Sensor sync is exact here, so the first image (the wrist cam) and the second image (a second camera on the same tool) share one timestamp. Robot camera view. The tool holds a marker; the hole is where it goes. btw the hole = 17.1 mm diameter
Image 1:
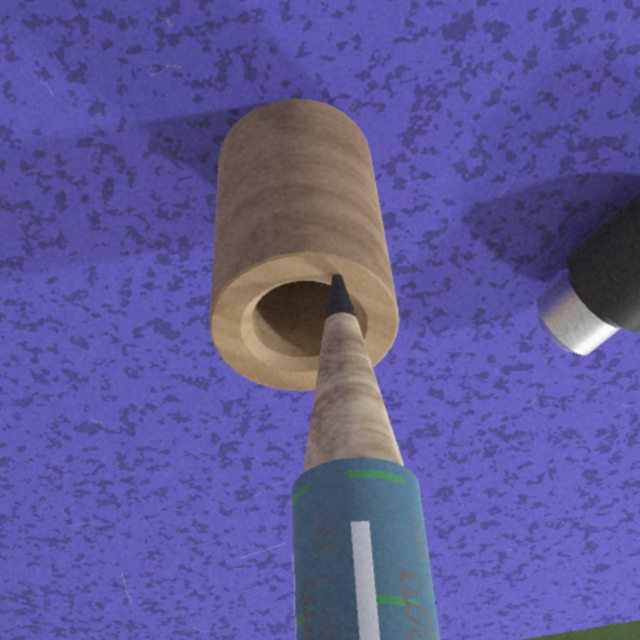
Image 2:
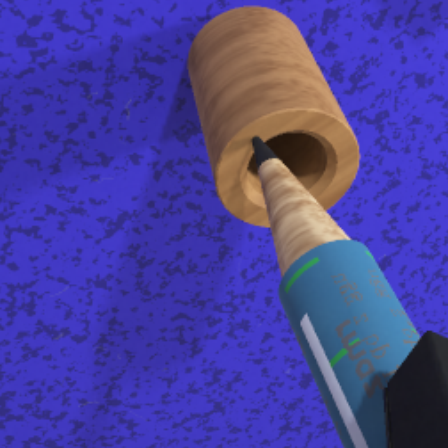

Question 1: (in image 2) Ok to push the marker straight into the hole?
No. Swing the marker's back end 6 deg to the left and 6 deg toward the viewer, pivoting on its leading end. Shift the marker 4.3 mm to the right and 11.1 mm away from the viewer. Then guide it straight in.
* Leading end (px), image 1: (337, 277)
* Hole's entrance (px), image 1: (304, 327)
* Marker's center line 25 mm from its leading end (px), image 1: (348, 414)
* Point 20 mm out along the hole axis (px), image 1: (309, 422)
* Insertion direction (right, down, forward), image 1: [-0.02, -0.63, 0.78]
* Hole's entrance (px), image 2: (289, 171)
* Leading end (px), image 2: (255, 139)
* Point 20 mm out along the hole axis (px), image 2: (314, 237)
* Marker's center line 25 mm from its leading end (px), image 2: (300, 227)
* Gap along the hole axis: 0.3 mm
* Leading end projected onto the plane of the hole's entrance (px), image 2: (255, 138)
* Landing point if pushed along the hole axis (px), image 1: (337, 276)
